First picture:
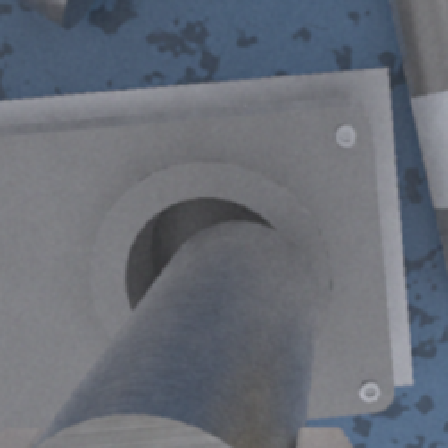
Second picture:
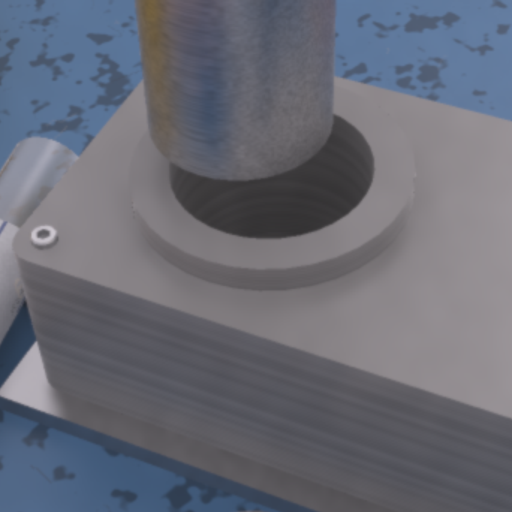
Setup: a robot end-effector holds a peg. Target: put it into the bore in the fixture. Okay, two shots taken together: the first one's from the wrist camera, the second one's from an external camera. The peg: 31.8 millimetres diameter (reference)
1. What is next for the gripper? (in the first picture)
Shift the peg 6.8 mm left and 1.7 mm up in the image. Then guide it straight in.
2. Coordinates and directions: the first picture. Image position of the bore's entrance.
(211, 284)
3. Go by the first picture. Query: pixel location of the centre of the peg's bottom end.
(242, 300)
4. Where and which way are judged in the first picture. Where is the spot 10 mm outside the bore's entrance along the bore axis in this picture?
(206, 295)
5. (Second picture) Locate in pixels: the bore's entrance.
(271, 166)
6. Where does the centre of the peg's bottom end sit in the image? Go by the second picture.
(240, 118)
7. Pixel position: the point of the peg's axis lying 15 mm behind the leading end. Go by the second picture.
(237, 45)
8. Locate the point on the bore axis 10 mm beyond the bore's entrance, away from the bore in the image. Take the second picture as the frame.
(269, 121)
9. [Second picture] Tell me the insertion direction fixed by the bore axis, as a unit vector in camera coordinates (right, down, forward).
[0.04, 0.65, 0.76]
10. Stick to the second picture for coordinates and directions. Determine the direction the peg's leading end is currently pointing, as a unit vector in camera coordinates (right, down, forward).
[0.02, 0.65, 0.76]
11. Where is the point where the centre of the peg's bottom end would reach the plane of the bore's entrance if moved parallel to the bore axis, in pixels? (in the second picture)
(242, 149)
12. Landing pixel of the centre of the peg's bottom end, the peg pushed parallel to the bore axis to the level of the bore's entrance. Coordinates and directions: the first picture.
(245, 292)
